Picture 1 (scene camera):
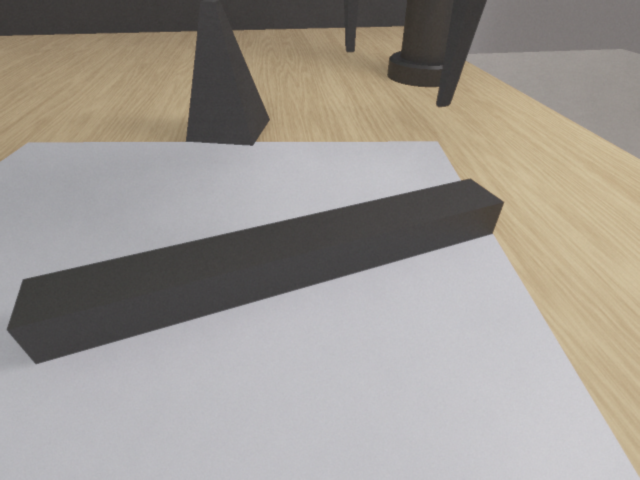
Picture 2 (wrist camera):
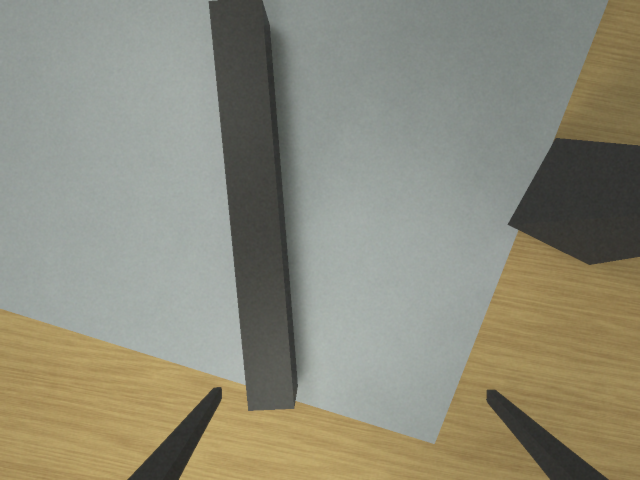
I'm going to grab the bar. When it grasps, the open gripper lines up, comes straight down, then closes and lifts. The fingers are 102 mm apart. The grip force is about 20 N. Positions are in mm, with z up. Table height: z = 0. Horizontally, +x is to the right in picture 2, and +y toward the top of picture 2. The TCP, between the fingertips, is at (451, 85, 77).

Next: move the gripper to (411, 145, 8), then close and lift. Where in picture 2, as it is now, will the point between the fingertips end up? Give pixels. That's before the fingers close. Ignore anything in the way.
(277, 227)

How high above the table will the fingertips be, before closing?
8 mm

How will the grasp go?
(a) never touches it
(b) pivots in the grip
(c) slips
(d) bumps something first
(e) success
e

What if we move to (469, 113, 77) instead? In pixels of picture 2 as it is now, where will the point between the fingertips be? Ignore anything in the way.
(402, 324)

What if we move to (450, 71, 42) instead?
(343, 376)

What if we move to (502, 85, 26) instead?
(436, 337)

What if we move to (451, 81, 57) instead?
(348, 375)
